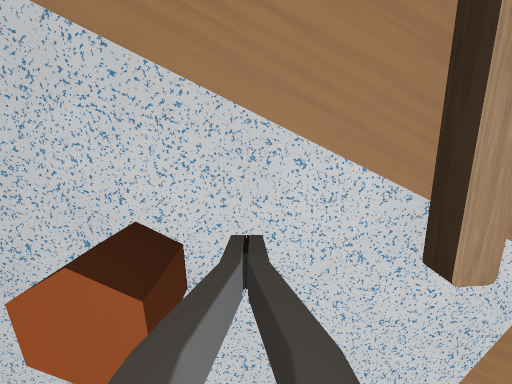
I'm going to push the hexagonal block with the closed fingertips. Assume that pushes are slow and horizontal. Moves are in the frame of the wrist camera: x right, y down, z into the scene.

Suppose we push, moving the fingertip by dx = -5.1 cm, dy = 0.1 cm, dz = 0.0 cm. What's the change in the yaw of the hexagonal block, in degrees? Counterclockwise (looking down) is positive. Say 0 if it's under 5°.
12
